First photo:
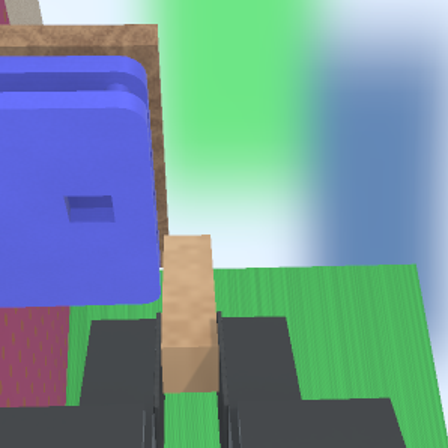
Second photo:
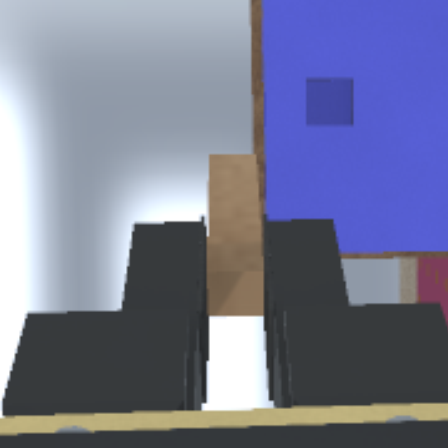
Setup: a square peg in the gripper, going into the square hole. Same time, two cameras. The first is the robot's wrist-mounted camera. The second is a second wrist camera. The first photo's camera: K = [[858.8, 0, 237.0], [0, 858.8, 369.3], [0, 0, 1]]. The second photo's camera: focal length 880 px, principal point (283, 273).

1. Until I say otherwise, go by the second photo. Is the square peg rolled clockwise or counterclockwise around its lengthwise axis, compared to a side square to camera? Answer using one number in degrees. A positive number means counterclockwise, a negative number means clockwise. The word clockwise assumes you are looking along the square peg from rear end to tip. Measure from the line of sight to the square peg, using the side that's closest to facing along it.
0

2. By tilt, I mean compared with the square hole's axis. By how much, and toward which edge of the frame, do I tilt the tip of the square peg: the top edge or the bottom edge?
30° toward the bottom edge

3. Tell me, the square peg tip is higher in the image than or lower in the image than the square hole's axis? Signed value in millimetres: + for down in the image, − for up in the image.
15.0
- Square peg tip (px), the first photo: (187, 255)
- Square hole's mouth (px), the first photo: (90, 209)
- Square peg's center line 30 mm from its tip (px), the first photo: (189, 348)
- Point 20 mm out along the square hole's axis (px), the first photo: (88, 294)
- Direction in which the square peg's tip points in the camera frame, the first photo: [-0.06, -0.59, 0.81]
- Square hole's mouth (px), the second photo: (329, 102)
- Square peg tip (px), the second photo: (233, 175)
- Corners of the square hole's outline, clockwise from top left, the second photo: (305, 78), (352, 77), (353, 125), (306, 126)
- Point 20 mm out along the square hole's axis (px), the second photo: (340, 92)
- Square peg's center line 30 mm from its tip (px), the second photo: (235, 271)
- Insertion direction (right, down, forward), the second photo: [-0.05, -0.10, 0.99]
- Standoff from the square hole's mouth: 20.6 mm
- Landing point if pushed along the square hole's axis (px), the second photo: (234, 175)
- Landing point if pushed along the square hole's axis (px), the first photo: (184, 164)
